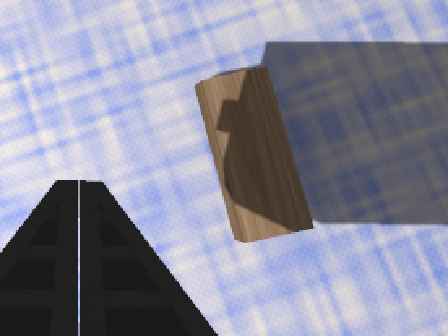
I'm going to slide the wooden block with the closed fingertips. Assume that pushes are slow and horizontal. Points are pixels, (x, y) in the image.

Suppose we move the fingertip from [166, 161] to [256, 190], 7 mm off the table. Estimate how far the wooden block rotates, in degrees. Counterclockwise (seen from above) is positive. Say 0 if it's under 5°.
30
